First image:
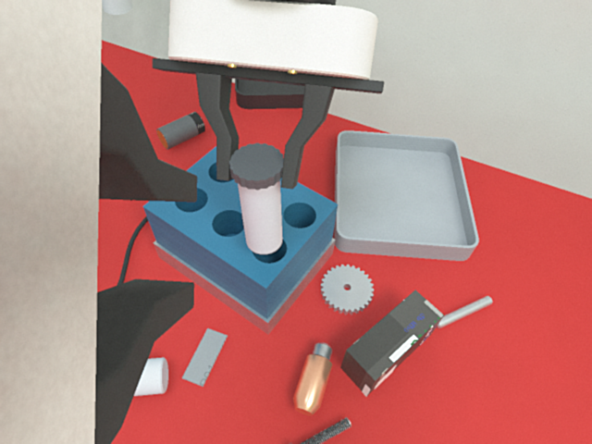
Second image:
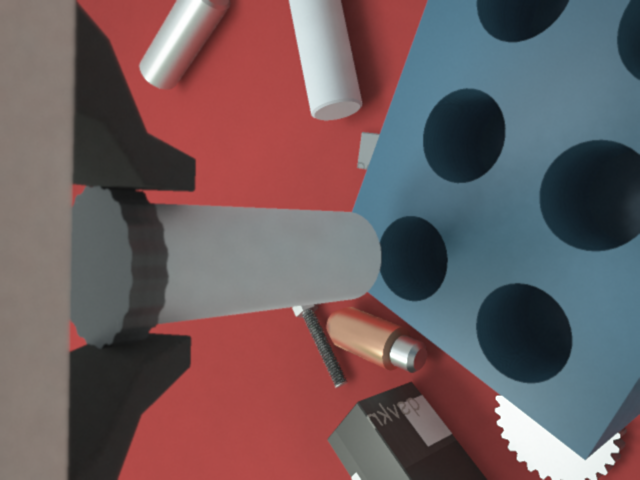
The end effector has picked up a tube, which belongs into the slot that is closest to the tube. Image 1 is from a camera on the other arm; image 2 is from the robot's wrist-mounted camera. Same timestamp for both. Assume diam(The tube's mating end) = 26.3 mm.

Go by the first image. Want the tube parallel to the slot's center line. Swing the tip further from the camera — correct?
yes

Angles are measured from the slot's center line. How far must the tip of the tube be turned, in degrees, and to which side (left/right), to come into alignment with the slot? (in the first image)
2 degrees, left

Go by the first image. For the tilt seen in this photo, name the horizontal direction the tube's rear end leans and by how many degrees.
Left, 2°

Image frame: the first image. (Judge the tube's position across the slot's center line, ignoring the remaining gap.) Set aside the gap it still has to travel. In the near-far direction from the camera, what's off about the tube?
It's too near the camera.

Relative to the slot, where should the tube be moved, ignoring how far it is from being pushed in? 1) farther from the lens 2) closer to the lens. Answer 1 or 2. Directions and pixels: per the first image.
1

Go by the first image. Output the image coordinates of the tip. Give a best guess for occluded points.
x=264, y=240

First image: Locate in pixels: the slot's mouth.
x=269, y=248

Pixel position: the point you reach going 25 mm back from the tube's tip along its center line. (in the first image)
x=262, y=218

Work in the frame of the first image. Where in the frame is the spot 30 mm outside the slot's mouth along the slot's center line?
x=268, y=225

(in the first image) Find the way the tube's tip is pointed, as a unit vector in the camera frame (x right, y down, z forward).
[0.00, 0.63, 0.77]

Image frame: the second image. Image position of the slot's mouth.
x=410, y=258

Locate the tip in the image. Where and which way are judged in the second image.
x=348, y=255

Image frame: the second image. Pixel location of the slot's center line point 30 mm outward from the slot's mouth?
x=346, y=266

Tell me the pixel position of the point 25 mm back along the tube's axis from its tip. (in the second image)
x=287, y=258

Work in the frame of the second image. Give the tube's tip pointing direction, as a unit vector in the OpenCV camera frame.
[0.69, -0.01, 0.72]

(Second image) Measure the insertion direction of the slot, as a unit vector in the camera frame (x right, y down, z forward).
[0.72, -0.04, 0.70]

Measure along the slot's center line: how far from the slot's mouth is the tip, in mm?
21 mm

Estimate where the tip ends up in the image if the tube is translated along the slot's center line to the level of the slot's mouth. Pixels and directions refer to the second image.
x=392, y=251

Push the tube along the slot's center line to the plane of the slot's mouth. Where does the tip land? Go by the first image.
x=265, y=255
